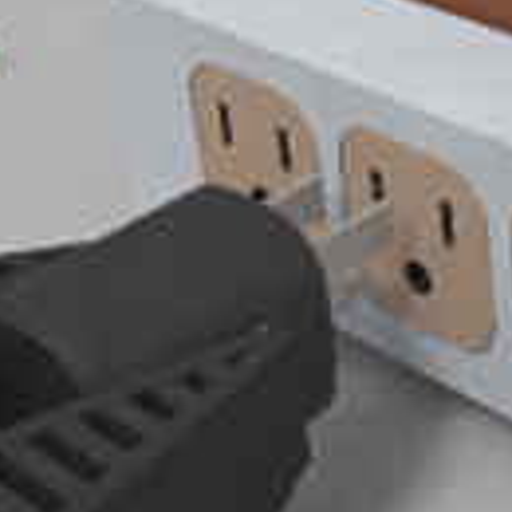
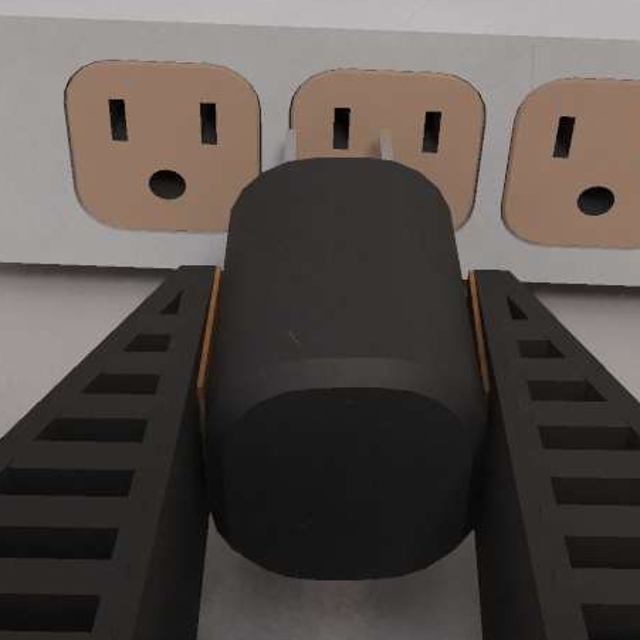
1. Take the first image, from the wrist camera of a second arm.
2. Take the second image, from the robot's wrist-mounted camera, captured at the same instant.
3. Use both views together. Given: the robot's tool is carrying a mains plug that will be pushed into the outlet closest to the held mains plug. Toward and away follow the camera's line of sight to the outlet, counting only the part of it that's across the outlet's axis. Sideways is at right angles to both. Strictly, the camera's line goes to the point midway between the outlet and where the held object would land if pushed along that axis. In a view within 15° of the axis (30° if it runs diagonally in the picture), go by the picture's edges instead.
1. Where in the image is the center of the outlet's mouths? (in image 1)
[415, 241]

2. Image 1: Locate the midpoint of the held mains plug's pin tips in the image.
[359, 240]

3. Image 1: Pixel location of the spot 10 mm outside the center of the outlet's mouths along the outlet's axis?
[361, 274]

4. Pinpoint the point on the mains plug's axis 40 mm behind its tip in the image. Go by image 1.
[132, 375]

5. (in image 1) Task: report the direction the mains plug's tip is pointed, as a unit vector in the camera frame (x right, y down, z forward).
[0.73, -0.39, 0.56]

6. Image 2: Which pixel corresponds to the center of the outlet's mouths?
[384, 160]

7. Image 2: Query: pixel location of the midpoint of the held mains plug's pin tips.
[337, 177]

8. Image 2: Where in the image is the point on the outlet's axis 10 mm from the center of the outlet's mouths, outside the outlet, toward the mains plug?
[385, 203]

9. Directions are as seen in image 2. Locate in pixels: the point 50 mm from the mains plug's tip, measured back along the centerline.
[345, 456]

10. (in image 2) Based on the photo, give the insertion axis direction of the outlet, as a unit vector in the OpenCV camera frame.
[0.02, -0.56, 0.83]

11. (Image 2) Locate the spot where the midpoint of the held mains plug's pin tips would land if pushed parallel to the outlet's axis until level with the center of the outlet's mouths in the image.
[337, 161]

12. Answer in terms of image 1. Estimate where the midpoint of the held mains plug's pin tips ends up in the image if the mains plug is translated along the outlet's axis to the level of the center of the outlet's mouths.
[380, 227]

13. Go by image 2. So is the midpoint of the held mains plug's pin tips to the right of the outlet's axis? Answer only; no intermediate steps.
no

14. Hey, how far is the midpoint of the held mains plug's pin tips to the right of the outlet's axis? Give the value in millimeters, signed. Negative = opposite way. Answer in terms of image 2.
-7

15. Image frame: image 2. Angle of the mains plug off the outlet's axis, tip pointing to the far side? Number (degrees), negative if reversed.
2

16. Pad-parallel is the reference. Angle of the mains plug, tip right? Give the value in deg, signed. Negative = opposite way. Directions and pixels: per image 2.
-2

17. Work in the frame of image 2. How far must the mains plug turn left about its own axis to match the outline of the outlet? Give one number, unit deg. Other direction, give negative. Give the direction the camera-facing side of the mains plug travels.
-2

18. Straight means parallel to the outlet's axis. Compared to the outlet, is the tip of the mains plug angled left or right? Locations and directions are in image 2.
Left.

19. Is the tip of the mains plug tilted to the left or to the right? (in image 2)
The tip is tilted to the left.

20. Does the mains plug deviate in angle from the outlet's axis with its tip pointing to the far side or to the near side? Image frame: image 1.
far side

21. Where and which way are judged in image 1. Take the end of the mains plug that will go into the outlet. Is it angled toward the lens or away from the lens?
Away from the lens
